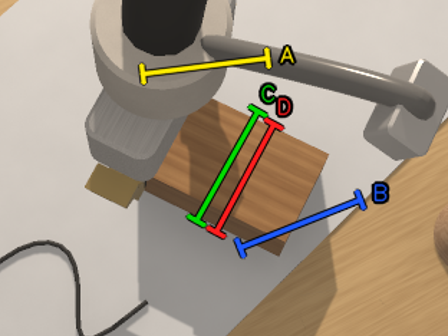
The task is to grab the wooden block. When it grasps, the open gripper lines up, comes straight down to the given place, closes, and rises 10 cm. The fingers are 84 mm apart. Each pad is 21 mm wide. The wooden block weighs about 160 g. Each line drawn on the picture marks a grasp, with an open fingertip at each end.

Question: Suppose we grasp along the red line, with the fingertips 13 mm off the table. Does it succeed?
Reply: Yes
